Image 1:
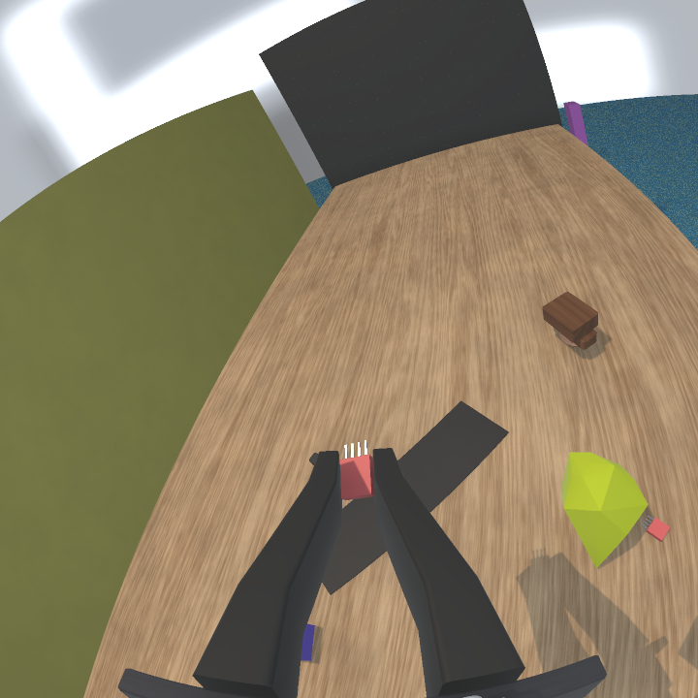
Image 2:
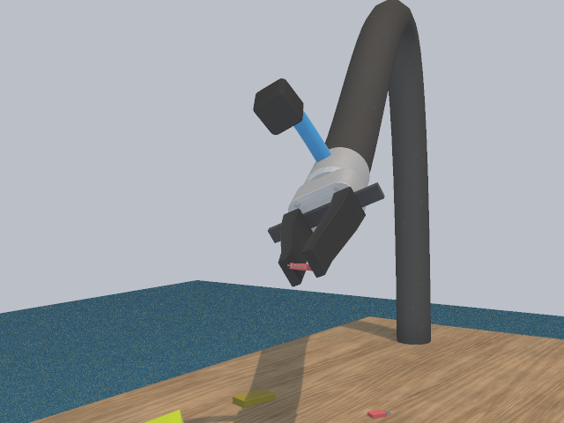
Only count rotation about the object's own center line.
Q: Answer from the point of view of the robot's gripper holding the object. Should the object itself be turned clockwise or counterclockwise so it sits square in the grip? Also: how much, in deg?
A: clockwise, 22°

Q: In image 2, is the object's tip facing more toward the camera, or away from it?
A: toward

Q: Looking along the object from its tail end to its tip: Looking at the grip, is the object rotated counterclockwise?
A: yes

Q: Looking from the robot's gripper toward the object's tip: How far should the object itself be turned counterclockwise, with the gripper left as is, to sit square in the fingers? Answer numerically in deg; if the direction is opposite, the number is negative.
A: -22
